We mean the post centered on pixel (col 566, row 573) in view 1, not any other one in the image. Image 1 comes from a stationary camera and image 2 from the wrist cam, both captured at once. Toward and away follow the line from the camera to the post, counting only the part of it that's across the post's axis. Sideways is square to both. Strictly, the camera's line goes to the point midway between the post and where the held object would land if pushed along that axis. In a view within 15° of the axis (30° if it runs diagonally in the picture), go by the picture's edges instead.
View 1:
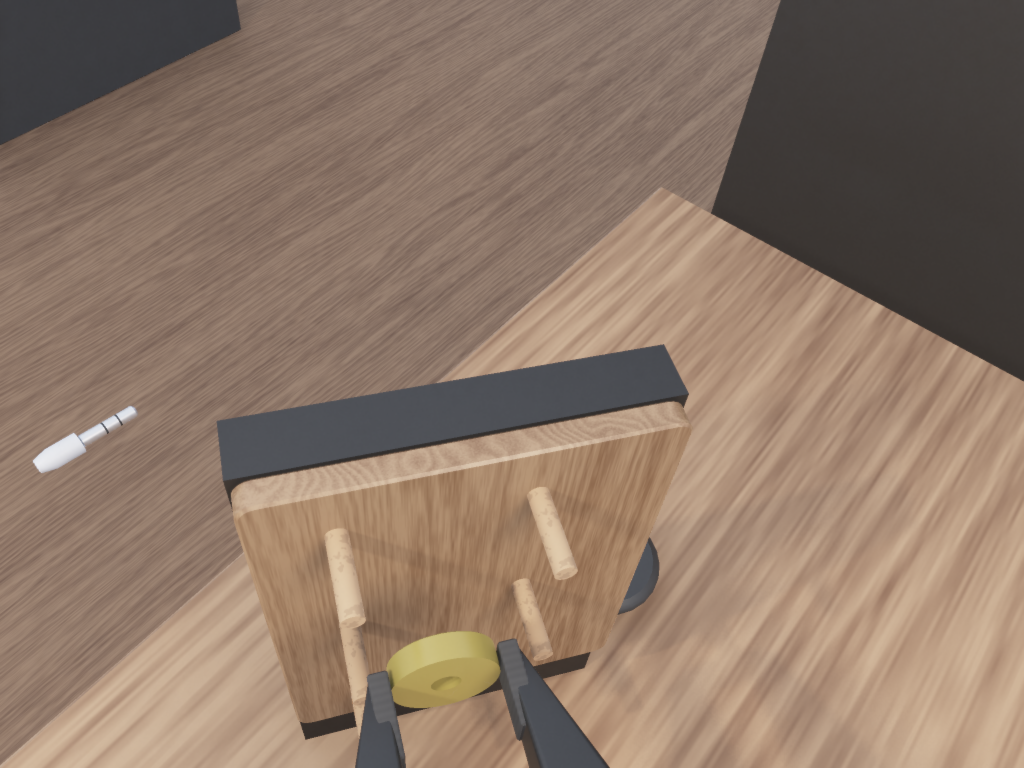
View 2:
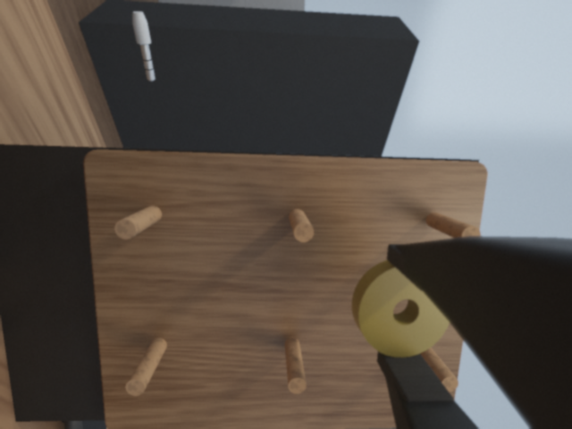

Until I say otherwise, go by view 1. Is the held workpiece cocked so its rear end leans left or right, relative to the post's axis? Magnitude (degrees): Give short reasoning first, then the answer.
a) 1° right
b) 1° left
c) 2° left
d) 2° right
Leading end at [440, 657]
10 mm back along its center line: [448, 693]
If it were straight, that would be at [449, 693]
The difference has a component of 1.2 px left
At about 3.9 px/mm, that's 1.2 / 3.9 = 0.3 mm
Its rear end leans asin(0.3 / 10) = 2° that way, so its leading end points right
=> c
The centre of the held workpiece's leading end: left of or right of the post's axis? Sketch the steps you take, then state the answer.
Leading end at [440, 657], post at [566, 573]
Gap along the axis ≈ 4.1 mm
Pushed straight on, it lands at [437, 642]
Its miss has a component of 143.0 px left
Scale that way ≈ 3.83 px/mm
Offset = 143.0 / 3.83 = 37.3 mm
=> Left
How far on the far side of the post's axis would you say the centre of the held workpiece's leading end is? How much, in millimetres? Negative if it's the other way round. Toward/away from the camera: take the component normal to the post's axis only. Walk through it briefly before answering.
View 1: leading end at [440, 657], post at [566, 573]
View 2: leading end at [395, 301], post at [450, 384]
Let g be the gap along the axis, d the offset away from view 1's camera, and s the offset to the right in view 1
s ≈ -37.3 mm
In view 1 it looks 9.6 mm out along the axis: 0.92 g + 0.39 d + 0.03 s = 9.6
In view 2 it looks 2.5 mm across the axis (right is positive): -0.87 d - 0.49 s = 2.5
Solving: g = 4.0 mm, d = 18.1 mm
=> 18.1
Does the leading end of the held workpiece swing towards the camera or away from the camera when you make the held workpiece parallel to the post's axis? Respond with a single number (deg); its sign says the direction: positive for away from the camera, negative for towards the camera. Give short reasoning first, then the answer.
If it were straight, the held workpiece would be seen about 69° from end-on
It's seen about 66° from end-on
Its rear end leans 69 - 66 = 3° towards the camera, so its leading end points away from the camera
=> -3
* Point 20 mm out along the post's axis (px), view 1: [591, 646]
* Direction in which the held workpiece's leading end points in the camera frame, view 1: [-0.24, -0.74, 0.63]
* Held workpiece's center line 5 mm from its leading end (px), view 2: [402, 308]
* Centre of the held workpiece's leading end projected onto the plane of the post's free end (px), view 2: [390, 296]
